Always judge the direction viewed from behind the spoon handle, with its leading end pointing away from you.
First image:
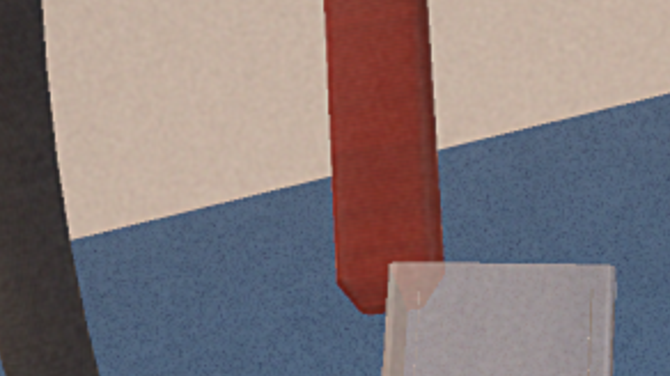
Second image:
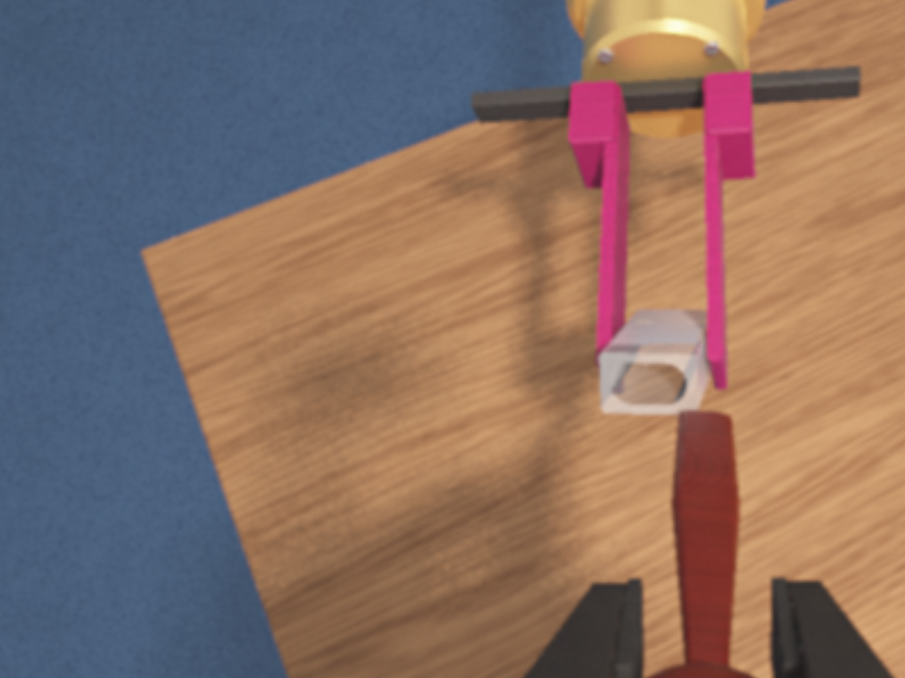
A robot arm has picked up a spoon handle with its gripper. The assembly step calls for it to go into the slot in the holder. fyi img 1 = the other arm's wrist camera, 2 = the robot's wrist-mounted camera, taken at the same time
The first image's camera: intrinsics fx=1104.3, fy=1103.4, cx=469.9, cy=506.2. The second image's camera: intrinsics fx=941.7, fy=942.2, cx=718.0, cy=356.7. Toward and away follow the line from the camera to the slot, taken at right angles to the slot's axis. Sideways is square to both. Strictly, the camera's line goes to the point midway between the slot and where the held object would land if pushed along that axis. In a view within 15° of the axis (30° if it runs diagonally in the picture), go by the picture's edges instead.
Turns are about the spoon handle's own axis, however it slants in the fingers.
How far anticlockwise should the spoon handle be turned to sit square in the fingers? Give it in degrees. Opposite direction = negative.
5.5

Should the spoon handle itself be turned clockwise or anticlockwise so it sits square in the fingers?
anticlockwise
